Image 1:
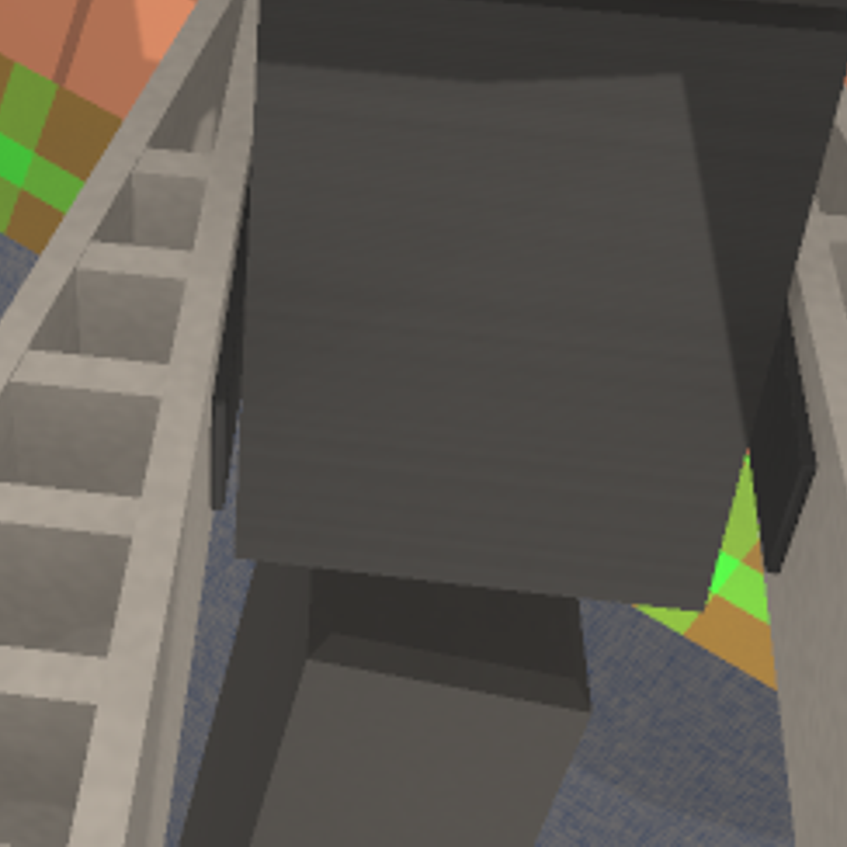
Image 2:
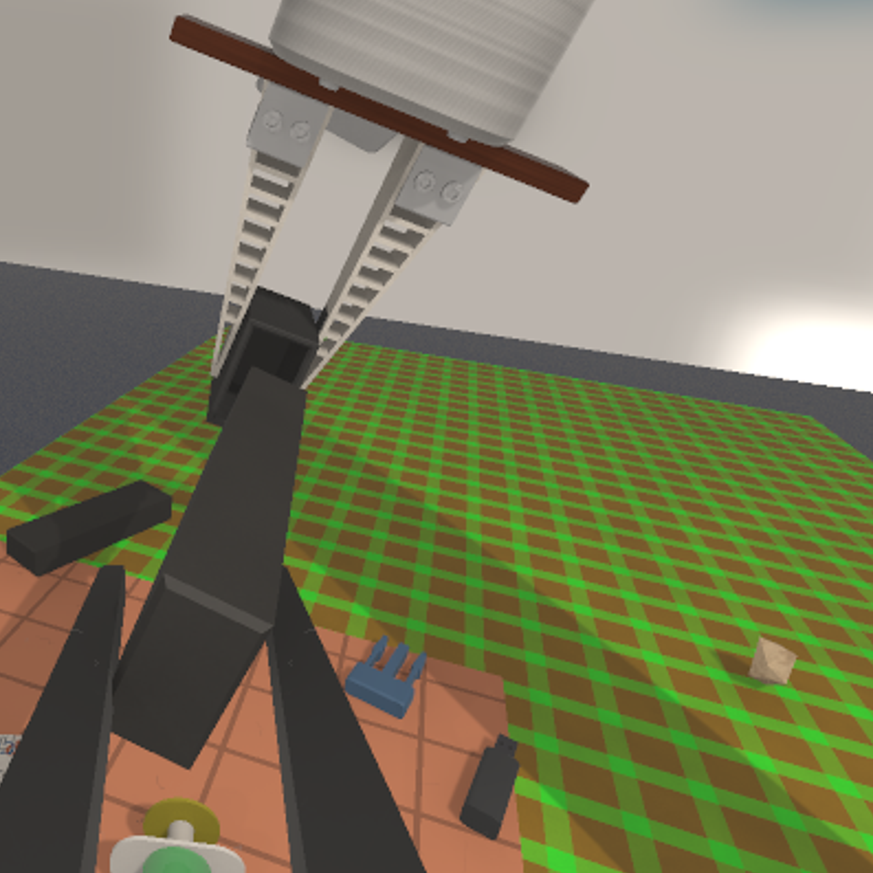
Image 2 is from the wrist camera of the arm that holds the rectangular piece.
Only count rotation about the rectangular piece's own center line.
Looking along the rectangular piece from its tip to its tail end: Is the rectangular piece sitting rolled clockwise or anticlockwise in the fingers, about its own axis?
anticlockwise
